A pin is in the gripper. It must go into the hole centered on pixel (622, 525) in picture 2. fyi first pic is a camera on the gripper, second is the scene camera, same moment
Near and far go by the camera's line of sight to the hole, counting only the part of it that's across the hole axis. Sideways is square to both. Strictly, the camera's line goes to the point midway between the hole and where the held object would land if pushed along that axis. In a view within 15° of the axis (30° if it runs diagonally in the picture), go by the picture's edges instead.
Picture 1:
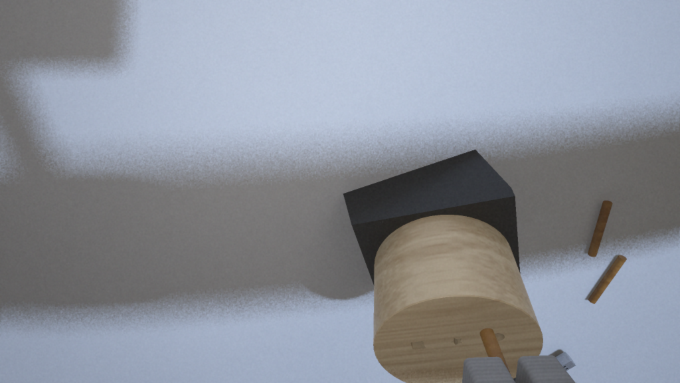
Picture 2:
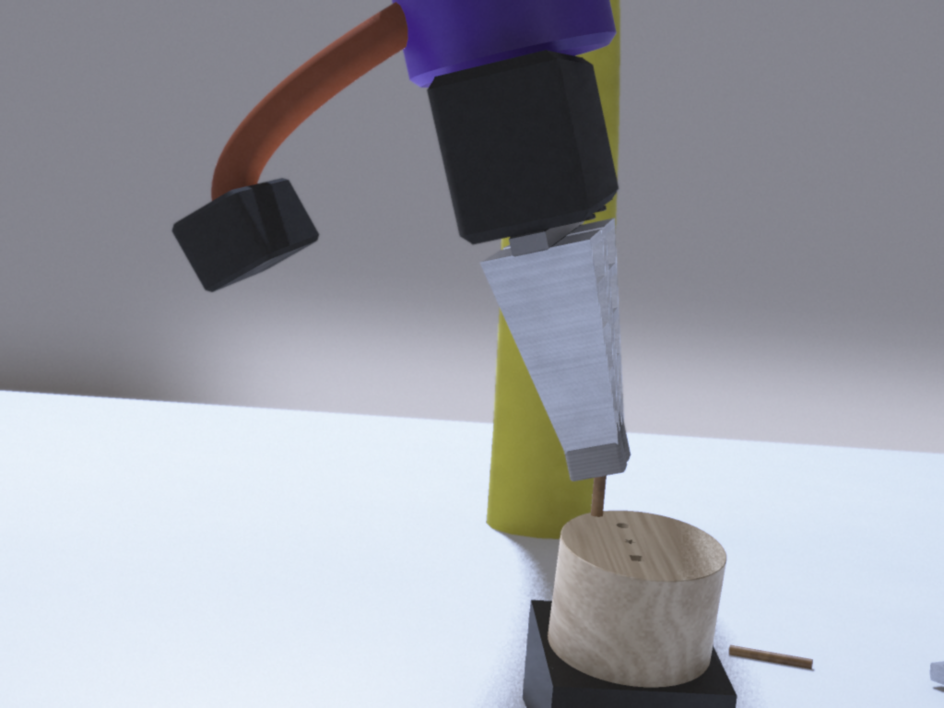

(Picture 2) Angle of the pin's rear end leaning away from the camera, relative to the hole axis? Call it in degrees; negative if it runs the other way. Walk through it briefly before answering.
If it were straight, the pin would be seen about 67° from end-on
It's seen about 73° from end-on
Its rear end leans 73 - 67 = 6° further from the camera, so its tip points nearer to the camera
Answer: 6
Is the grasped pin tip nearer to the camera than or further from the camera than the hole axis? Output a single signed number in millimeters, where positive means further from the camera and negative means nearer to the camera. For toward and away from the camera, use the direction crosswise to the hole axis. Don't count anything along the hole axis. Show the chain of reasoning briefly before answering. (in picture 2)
Picture 2: tip at (596, 515), hole at (622, 525)
Picture 1: tip at (486, 332), hole at (497, 337)
Let g be the gap along the axis, d the offset away from picture 2's camera, and s the offset to the right in picture 2
s ≈ -9.2 mm
In picture 2 it looks 2.2 mm out along the axis: 0.92 g + 0.39 d = 2.2
In picture 1 it looks -2.7 mm across the axis (right is positive): 0.96 d - 0.29 s = -2.7
Solving: g = 4.8 mm, d = -5.6 mm
Answer: -5.6
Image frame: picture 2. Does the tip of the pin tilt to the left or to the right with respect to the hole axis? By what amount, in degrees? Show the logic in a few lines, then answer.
Tip at (596, 515)
10 mm back along its center line: (599, 486)
If it were straight, that would be at (600, 487)
The difference has a component of 1.3 px to the left
At about 3.0 px/mm, that's 1.3 / 3.0 = 0.4 mm
Its rear end leans asin(0.4 / 10) = 2° that way, so its tip points to the right
Answer: Right, 2°
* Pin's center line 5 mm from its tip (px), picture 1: (492, 347)
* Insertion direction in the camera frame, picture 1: [0.08, -0.59, 0.80]
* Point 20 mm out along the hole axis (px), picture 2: (630, 471)
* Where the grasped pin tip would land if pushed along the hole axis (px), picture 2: (595, 528)
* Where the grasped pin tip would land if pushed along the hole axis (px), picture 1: (483, 319)
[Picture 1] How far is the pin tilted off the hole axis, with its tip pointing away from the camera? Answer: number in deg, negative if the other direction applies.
1
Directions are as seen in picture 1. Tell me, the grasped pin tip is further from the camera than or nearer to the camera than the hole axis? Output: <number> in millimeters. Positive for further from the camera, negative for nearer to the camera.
-10.4
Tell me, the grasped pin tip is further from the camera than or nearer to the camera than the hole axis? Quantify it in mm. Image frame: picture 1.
Nearer, 10.4 mm
